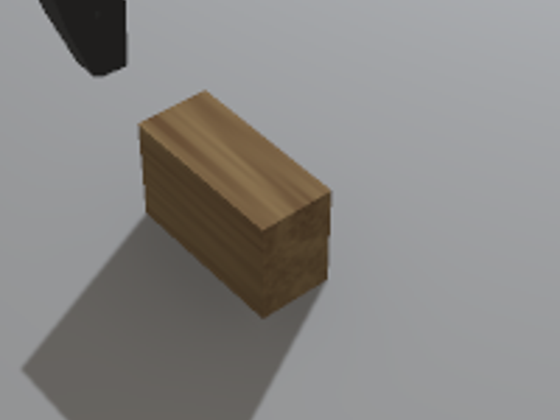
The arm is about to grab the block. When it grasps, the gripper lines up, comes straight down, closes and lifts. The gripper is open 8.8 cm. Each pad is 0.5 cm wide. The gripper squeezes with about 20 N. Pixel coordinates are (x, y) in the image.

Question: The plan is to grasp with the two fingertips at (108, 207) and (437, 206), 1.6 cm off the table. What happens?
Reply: It's held firmly, and lifts cleanly.
